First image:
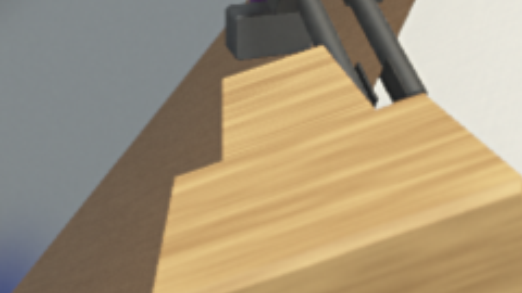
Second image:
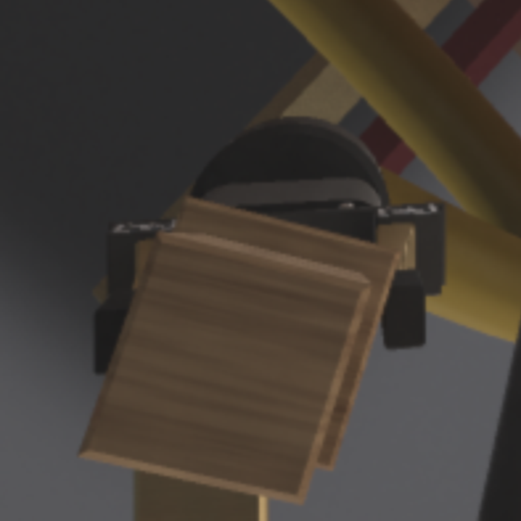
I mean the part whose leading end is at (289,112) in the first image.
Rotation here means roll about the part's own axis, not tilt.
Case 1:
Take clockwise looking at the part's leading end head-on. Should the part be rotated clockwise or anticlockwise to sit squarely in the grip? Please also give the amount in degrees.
18° anticlockwise
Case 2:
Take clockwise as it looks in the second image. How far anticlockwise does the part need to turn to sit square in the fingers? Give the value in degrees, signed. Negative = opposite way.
18
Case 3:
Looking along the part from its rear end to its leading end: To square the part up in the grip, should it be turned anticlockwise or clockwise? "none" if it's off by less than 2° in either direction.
Clockwise
